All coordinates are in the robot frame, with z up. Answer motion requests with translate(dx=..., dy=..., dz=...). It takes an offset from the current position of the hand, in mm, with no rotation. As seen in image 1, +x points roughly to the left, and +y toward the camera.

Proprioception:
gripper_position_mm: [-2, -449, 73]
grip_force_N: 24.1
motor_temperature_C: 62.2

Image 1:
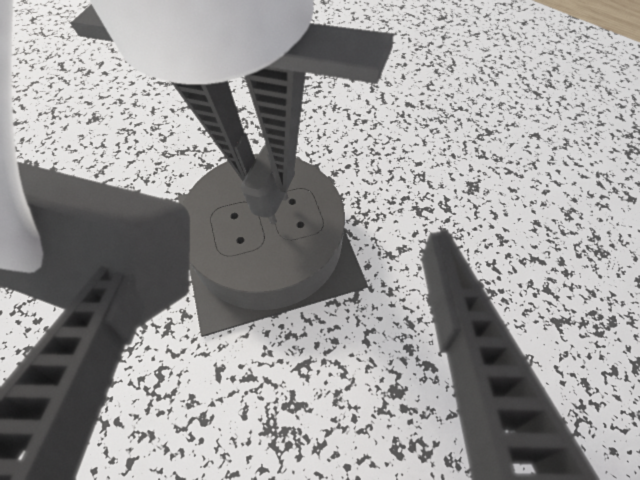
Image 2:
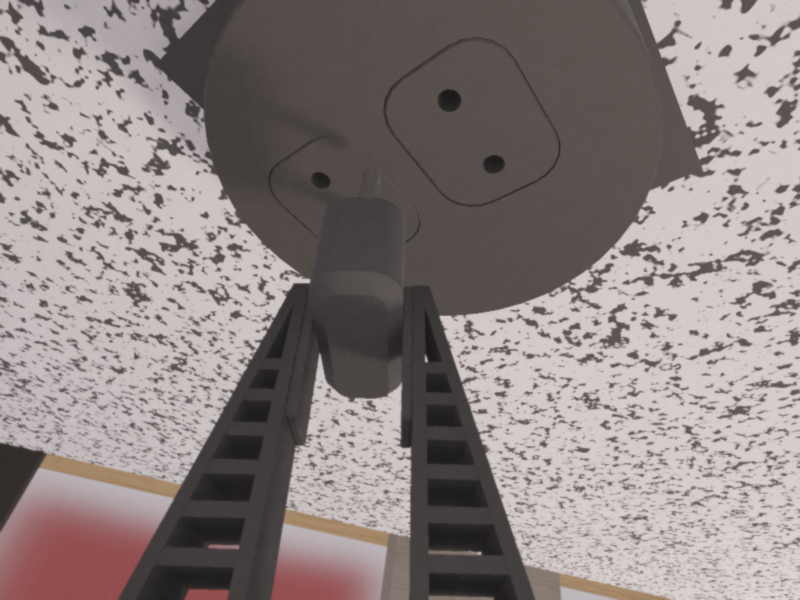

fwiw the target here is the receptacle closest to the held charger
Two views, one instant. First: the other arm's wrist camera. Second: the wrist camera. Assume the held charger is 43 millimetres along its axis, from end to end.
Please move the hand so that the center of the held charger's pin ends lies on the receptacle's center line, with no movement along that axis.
translate(dx=-10, dy=-3, dz=0)
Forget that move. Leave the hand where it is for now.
translate(dx=0, dy=0, dz=0)
